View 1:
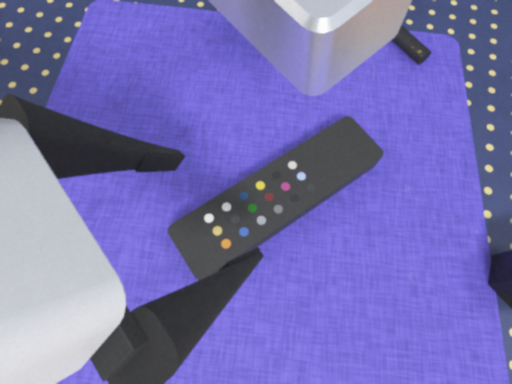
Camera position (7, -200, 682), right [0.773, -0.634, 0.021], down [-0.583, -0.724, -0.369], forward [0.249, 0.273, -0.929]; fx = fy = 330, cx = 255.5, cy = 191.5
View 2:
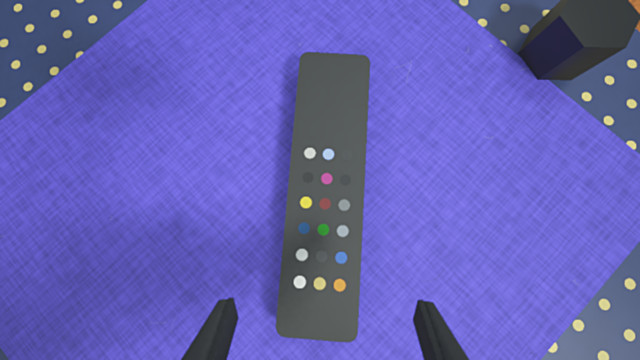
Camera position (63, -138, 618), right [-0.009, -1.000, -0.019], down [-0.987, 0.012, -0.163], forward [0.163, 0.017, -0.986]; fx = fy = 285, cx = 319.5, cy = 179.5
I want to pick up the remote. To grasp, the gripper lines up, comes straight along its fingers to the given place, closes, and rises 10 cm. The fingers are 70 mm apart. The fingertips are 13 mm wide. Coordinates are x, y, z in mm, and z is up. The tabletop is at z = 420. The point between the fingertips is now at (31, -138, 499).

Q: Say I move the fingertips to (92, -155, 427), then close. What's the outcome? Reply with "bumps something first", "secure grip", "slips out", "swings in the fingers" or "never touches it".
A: bumps something first

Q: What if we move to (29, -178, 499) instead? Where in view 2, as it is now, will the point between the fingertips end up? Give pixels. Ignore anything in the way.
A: (428, 313)

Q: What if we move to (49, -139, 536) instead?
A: (327, 278)
